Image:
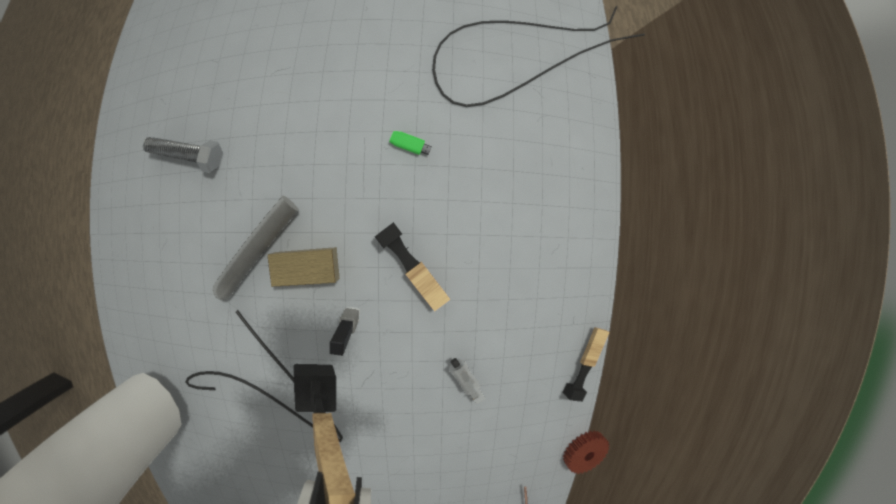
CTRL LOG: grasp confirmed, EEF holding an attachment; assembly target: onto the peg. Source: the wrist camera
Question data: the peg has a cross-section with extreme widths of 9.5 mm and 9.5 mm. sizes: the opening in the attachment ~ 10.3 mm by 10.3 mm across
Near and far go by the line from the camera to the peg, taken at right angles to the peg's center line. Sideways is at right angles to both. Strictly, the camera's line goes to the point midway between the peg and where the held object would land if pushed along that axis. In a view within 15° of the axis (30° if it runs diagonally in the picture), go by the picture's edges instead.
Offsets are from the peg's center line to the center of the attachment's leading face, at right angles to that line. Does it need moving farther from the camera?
Yes.
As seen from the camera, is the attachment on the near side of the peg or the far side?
near
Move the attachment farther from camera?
Yes
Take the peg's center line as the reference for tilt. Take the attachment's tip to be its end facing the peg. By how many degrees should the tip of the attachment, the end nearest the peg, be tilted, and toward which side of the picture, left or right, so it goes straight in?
16° to the right
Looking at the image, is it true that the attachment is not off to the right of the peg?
Yes
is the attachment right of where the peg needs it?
no
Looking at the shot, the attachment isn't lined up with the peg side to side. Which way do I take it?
Right
